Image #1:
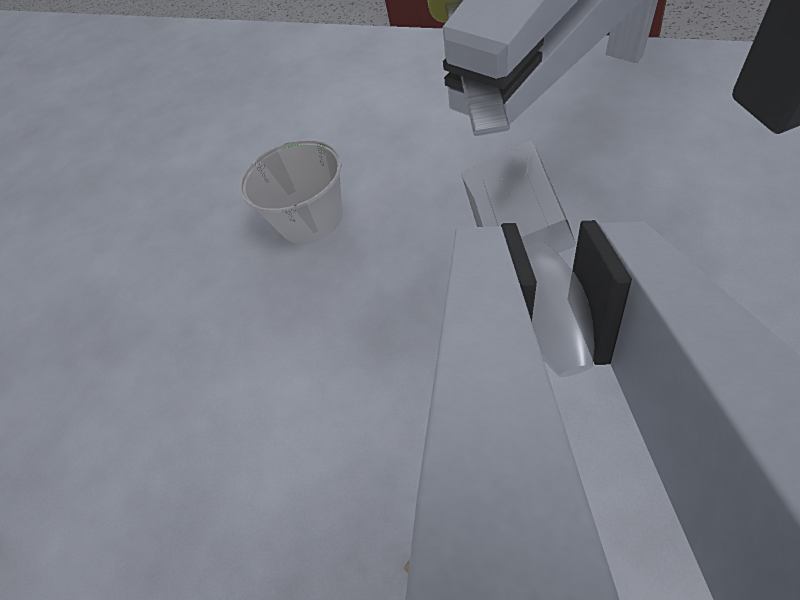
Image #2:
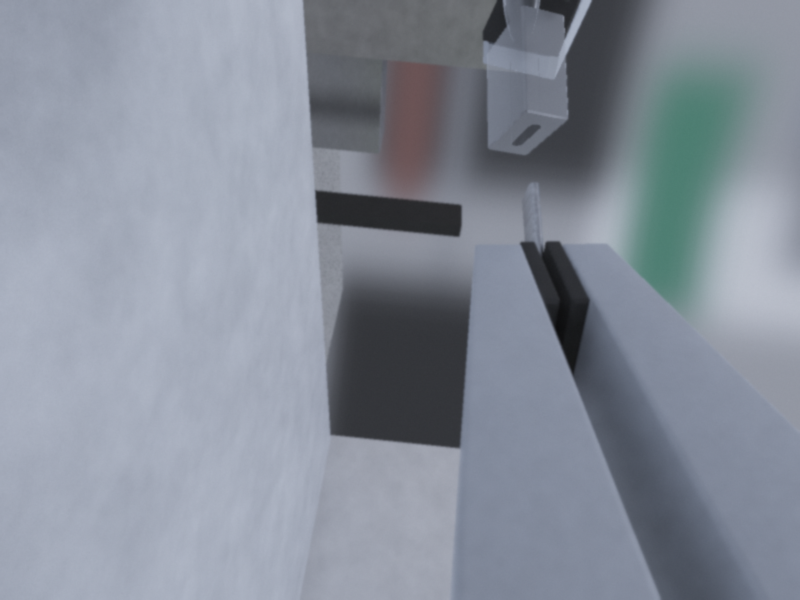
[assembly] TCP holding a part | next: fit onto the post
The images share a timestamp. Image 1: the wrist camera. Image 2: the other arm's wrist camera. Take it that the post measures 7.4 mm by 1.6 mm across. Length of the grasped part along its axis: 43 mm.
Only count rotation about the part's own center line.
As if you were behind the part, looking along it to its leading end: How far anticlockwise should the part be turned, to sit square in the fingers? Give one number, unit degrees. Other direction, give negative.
-24
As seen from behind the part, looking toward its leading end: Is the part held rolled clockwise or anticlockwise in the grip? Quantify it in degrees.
Anticlockwise, 24°
